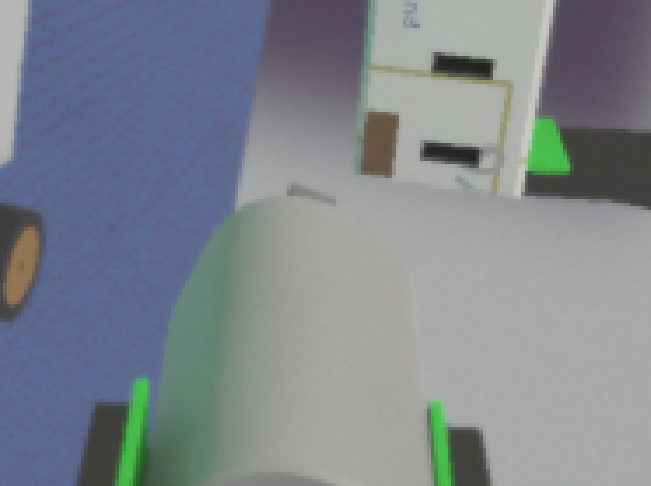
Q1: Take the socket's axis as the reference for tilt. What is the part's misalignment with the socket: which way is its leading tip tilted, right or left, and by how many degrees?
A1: Left, 8 degrees

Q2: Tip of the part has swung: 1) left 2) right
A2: 1

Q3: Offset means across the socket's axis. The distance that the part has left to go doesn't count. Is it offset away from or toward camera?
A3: Away

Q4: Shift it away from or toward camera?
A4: Toward

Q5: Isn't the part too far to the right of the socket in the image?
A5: No

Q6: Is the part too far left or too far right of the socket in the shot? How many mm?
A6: Left, 17.6 mm

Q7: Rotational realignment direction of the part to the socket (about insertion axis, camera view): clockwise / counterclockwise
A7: counterclockwise
